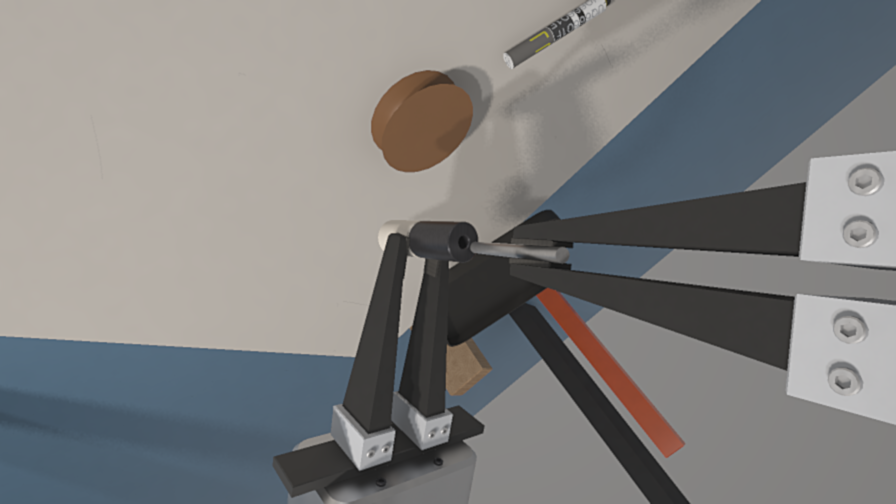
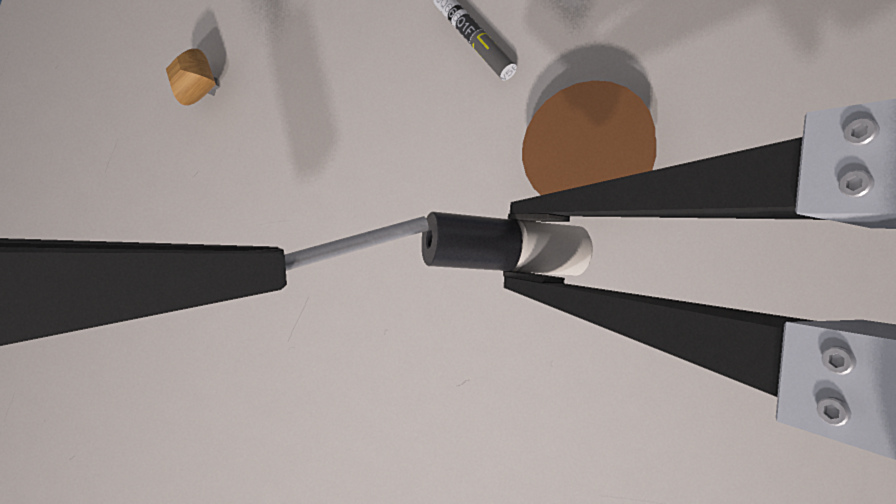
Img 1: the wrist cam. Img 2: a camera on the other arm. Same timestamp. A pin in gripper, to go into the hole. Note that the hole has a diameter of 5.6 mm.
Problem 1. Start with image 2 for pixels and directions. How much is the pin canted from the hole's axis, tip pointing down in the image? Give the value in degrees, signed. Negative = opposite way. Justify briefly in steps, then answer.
Tip at (425, 223)
30 mm back along its center line: (330, 250)
If it were straight, that would be at (327, 214)
The difference has a component of 35.4 px down in the image
At about 3.42 px/mm, that's 35.4 / 3.42 = 10.4 mm
Its rear end leans asin(10.4 / 30) = 20° that way, so its tip points up in the image
Answer: -20
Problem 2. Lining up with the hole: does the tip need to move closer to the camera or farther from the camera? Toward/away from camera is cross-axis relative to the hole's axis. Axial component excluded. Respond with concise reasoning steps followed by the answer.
Image 2: tip at (425, 223), hole at (429, 238)
Image 1: tip at (475, 247), hole at (464, 242)
Let g be the gap along the axis, d the offset away from image 2's camera, and s the offset downward in image 2
s ≈ -4.7 mm
In image 2 it looks 1.4 mm out along the axis: 0.95 g + 0.3 d = 1.4
In image 1 it looks 1.8 mm across the axis (down is positive): -1.0 d + 0.04 s = 1.8
Solving: g = 2.1 mm, d = -2.0 mm
Answer: Farther
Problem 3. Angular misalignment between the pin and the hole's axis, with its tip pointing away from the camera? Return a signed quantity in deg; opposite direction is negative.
-1
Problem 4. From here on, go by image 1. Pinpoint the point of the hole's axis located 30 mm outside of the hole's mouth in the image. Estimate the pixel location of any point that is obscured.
(516, 245)
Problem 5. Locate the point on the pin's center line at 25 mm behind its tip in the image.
(500, 249)
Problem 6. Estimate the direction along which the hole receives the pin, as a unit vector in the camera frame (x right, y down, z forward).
[-0.63, -0.06, 0.77]
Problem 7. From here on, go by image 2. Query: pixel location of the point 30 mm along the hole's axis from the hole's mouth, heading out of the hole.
(332, 230)
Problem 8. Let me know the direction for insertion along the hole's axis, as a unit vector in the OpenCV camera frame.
[0.94, 0.07, 0.34]
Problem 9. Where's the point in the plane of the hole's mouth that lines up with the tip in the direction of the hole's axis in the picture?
(432, 223)
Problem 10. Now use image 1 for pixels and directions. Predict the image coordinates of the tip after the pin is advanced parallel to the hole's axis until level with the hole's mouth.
(472, 247)
